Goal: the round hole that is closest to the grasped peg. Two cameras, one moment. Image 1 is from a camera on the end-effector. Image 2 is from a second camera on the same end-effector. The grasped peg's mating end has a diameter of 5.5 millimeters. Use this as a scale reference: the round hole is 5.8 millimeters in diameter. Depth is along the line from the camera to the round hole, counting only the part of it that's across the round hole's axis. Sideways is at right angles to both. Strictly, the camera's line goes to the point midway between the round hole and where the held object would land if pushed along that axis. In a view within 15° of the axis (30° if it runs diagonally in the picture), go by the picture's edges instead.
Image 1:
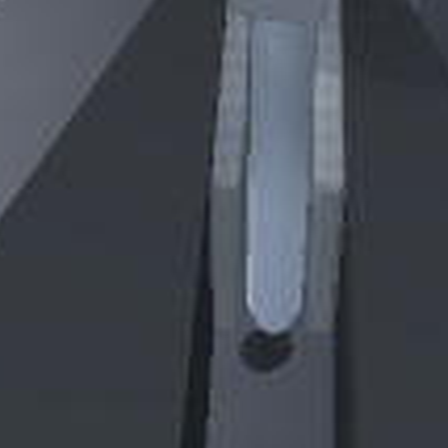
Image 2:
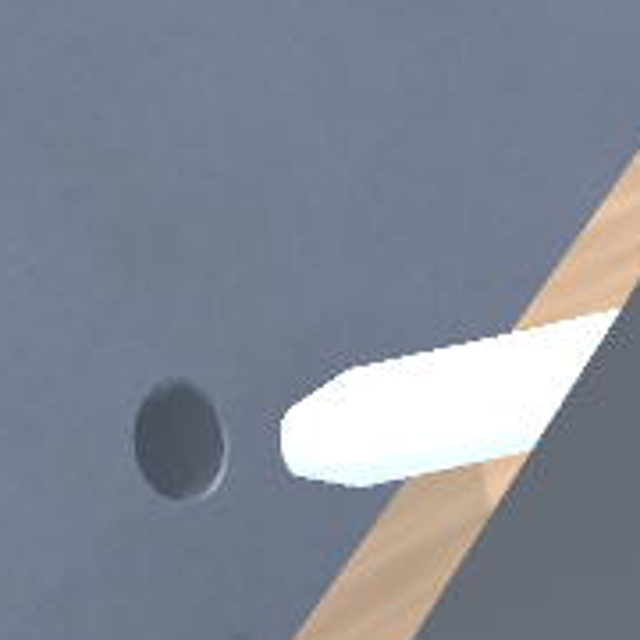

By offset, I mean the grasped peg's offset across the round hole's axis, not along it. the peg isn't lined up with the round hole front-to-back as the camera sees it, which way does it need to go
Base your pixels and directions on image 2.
forward, toward the camera
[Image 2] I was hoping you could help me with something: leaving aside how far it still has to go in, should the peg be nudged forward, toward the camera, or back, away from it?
forward
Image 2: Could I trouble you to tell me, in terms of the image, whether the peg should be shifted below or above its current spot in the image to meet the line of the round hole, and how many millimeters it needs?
Above, 2 mm
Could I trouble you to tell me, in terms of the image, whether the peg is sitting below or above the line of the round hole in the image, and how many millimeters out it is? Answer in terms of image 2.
Below, 2 mm
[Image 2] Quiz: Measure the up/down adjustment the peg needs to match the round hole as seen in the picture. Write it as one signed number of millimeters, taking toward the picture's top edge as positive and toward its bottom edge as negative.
+2 mm
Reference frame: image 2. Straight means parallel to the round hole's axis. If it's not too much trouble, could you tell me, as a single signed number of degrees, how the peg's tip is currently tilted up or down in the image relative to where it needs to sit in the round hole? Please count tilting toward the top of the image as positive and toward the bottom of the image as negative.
+10°
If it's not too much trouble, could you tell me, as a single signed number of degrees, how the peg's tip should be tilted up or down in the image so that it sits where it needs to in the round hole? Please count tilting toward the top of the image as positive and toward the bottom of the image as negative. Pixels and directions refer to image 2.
-10°
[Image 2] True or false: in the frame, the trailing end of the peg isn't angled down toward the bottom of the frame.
False
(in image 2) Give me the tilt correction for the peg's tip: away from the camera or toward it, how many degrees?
Away from the camera, 17°
